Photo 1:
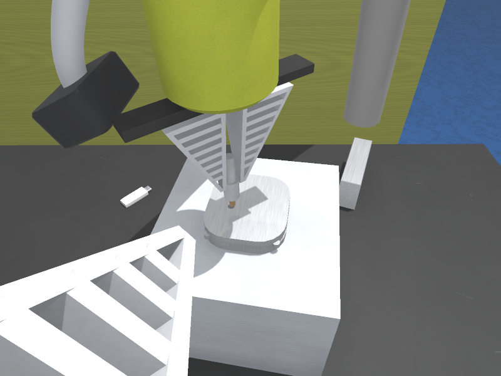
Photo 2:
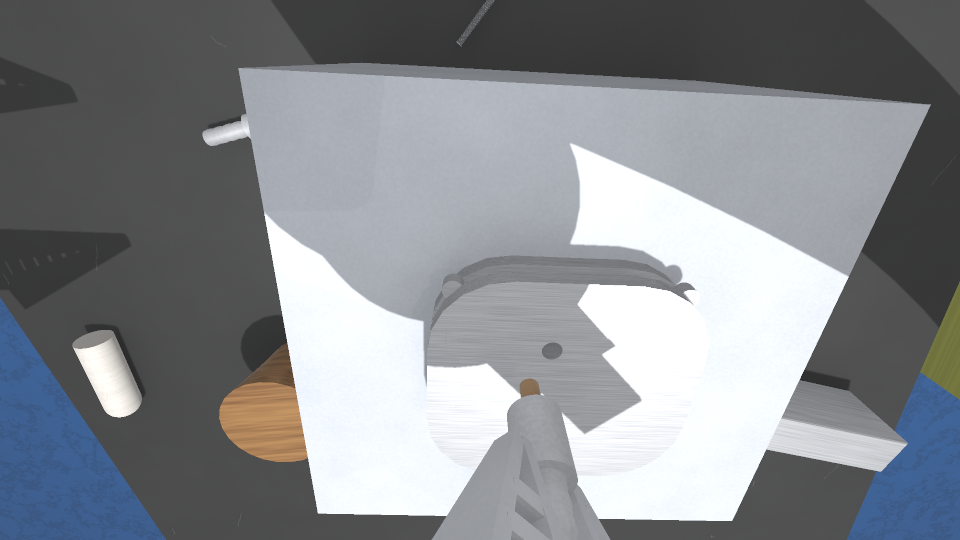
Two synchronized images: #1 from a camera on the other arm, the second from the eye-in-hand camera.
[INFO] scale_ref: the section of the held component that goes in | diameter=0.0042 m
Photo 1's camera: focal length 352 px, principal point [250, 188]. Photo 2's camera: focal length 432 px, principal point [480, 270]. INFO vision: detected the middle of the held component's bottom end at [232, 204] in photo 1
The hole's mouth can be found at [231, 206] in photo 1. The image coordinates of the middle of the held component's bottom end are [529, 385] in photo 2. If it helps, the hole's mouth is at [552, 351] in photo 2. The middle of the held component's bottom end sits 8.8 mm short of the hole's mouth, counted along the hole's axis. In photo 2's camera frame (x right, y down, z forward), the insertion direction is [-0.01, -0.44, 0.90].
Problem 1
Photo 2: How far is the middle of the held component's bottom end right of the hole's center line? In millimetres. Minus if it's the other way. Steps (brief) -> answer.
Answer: Tip at [529, 385], hole at [552, 351]
Gap along the axis ≈ 8.8 mm
Pushed straight in, it lands at [524, 360]
Its miss has a component of 28.8 px left
Scale that way ≈ 4.33 px/mm
Offset = 28.8 / 4.33 = 6.7 mm
Answer: -6.7
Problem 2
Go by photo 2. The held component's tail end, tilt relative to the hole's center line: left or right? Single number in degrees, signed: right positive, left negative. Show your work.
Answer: Tip at [529, 385]
20 mm back along its center line: [542, 464]
If it were straight, that would be at [542, 464]
The difference has a component of 0.0 px right
At about 5.78 px/mm, that's 0.0 / 5.78 = 0.0 mm
Its tail end leans asin(0.0 / 20) = 0° that way
Answer: 0
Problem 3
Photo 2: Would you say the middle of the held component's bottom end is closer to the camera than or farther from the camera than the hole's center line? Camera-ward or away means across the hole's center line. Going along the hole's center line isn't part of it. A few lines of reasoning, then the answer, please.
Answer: Photo 2: tip at [529, 385], hole at [552, 351]
Photo 1: tip at [232, 204], hole at [231, 206]
Let g be the gap along the axis, d the offset away from photo 2's camera, and s the offset to the right in photo 2
s ≈ -6.7 mm
In photo 2 it looks 6.0 mm out along the axis: 0.62 g + 0.79 d + 0.04 s = 6.0
In photo 1 it looks 1.1 mm across the axis (right is positive): 1.0 d - 0.01 s = 1.1
Solving: g = 8.8 mm, d = 1.0 mm
Answer: Farther
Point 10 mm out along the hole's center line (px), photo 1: [230, 196]
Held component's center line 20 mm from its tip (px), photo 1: [230, 183]
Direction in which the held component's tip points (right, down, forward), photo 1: [0.02, 0.72, 0.69]
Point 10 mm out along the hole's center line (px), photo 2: [559, 380]
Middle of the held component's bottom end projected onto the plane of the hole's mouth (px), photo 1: [233, 212]
